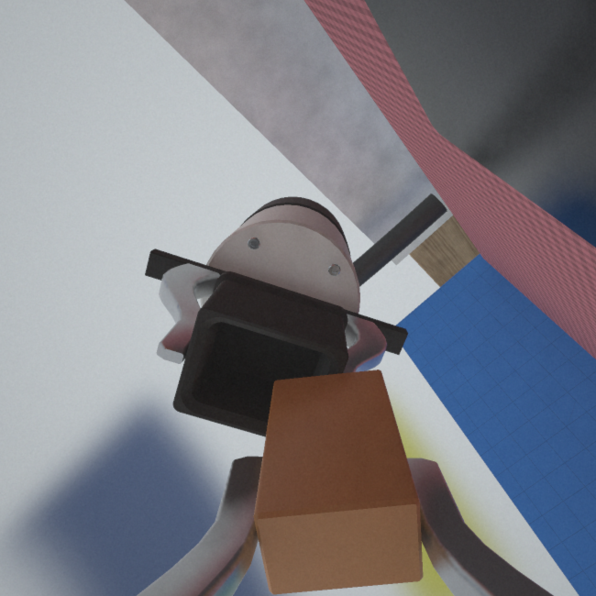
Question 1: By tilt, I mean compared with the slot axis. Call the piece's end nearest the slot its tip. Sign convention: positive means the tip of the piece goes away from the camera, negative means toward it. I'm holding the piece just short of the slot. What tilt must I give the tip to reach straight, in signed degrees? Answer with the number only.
3.2
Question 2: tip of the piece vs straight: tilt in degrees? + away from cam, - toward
-3.2°
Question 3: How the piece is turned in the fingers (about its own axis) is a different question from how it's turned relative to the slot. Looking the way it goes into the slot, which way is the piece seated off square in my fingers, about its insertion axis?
Counterclockwise
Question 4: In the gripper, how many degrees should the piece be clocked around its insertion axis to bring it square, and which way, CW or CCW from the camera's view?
7.7° CW
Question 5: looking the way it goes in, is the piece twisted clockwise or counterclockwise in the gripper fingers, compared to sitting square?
counterclockwise
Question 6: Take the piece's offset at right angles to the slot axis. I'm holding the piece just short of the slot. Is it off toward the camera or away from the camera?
It's off away from the camera.
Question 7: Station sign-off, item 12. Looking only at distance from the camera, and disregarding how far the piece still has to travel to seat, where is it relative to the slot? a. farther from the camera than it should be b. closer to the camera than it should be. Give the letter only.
a
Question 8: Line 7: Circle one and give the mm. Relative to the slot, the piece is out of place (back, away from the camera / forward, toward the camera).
Back, away from the camera, 4.0 mm
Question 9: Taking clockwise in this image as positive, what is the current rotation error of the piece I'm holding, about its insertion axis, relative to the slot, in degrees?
-25.1°
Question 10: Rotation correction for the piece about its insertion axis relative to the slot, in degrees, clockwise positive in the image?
+25.1
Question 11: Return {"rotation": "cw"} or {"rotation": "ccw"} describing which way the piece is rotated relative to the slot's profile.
{"rotation": "ccw"}
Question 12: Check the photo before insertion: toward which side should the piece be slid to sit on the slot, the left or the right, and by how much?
The left, 18.3 mm
